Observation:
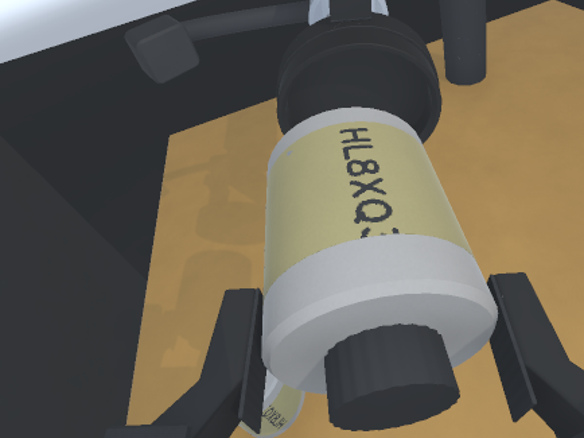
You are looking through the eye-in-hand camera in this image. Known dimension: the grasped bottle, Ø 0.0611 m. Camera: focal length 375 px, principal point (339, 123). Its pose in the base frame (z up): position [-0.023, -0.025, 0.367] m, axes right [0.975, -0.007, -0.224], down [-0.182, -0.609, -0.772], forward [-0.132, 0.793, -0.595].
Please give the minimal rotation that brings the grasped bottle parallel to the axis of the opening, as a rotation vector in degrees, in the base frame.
[3, 1, -7]
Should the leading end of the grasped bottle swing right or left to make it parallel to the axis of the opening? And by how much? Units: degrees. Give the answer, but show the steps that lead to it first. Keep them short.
Leading end at (346, 167)
50 mm back along its center line: (371, 289)
If it were straight, that would be at (352, 296)
The difference has a component of 18.6 px right
At about 3.43 px/mm, that's 18.6 / 3.43 = 5.4 mm
Its tail end leans asin(5.4 / 50) = 6° that way, so its leading end points left
Answer: 6° right
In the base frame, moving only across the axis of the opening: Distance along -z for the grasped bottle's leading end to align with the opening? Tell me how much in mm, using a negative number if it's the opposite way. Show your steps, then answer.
Move right ≈ 7.1 mm, along [0.99, 0.01, -0.15]
Move to the far side ≈ 5.1 mm, along [-0.15, 0.08, -0.99]
z: 7.1 × -0.15 + 5.1 × -0.99 = -6.1 mm
Answer: 6.1
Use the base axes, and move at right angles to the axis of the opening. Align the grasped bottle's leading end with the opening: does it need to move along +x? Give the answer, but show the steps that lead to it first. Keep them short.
Move right ≈ 7.1 mm, along [0.99, 0.01, -0.15]
Move to the far side ≈ 5.1 mm, along [-0.15, 0.08, -0.99]
x: 7.1 × 0.99 + 5.1 × -0.15 = 6.3 mm
Answer: Yes
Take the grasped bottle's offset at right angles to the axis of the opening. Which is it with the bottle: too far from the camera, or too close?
Too close to the camera, 5.1 mm.
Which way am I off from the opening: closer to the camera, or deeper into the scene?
Closer to the camera.
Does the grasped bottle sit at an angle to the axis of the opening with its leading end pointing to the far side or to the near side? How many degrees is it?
3° to the far side
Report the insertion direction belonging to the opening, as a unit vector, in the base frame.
[0.00, 1.00, 0.08]
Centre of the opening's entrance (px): (359, 116)
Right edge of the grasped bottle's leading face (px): (417, 157)
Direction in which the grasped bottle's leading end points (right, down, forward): [-0.13, -0.61, 0.78]
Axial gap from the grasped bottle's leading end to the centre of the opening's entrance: 36.0 mm
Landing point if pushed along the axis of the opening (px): (343, 109)
